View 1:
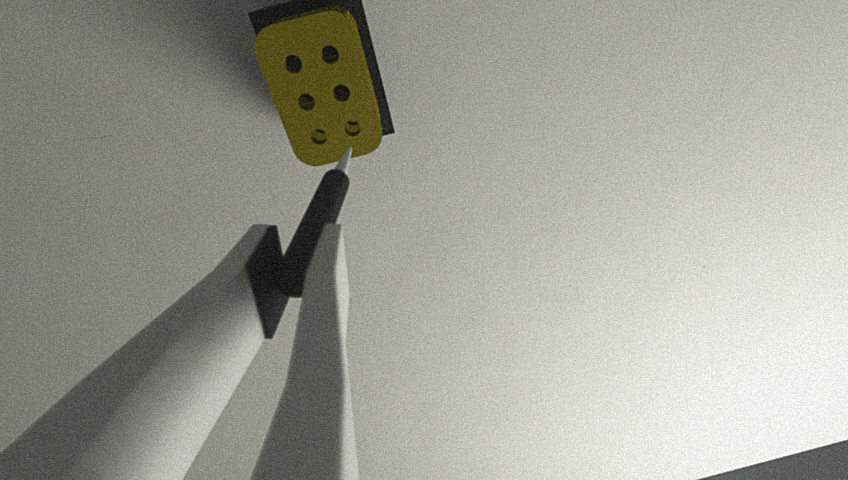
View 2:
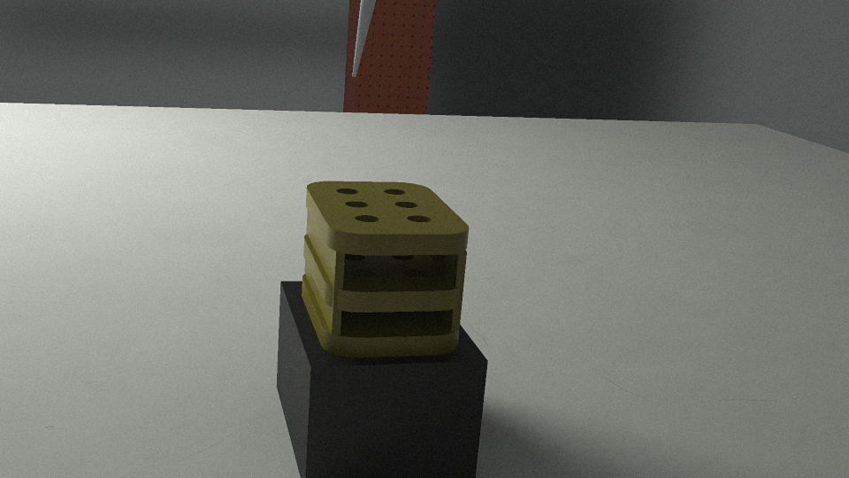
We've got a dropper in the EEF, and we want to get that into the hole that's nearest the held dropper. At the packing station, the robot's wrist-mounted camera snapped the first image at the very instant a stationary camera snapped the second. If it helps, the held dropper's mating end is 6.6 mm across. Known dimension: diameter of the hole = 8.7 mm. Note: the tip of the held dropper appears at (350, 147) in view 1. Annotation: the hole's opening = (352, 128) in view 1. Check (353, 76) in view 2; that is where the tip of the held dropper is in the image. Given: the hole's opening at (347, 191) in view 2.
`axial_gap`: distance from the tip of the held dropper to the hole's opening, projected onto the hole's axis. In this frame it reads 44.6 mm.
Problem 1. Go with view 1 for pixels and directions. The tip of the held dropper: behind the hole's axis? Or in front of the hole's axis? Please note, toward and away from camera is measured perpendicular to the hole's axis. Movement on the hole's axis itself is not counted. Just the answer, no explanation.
In front
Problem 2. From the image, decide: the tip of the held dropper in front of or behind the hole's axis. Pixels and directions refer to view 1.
In front
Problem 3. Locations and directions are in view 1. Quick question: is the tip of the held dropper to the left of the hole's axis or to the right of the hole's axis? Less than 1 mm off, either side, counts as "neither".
neither
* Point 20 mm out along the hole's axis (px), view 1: (352, 140)
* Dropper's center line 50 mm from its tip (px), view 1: (330, 195)
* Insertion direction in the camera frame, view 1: [-0.13, -0.53, 0.84]
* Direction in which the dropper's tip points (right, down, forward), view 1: [0.00, -0.53, 0.85]
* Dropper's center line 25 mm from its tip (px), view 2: (366, 8)
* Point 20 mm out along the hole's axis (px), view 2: (350, 140)
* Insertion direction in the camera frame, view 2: [-0.08, 0.95, 0.29]
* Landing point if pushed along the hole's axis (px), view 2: (347, 194)
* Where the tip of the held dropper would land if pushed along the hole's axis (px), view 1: (351, 119)
